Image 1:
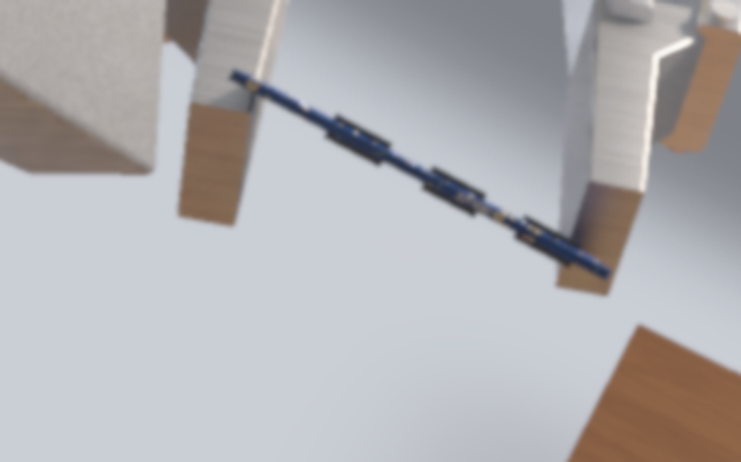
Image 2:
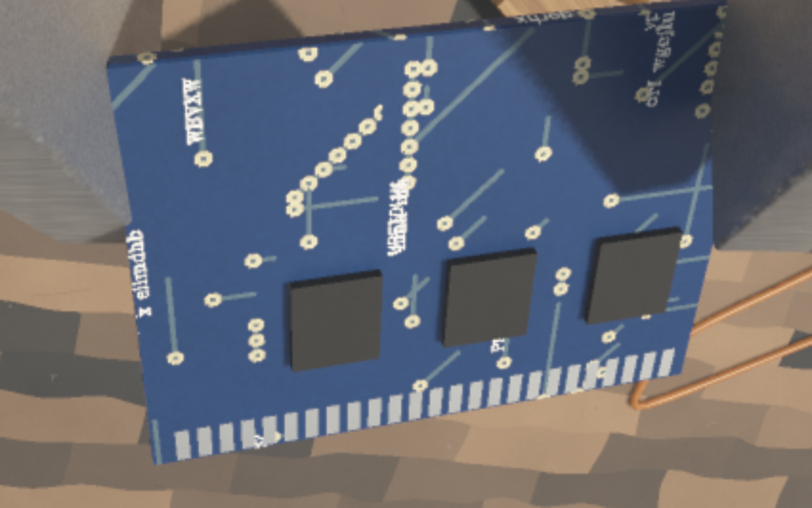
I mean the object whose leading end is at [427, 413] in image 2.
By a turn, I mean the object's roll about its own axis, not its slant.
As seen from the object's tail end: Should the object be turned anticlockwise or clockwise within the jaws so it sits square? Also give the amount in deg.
clockwise, 17°
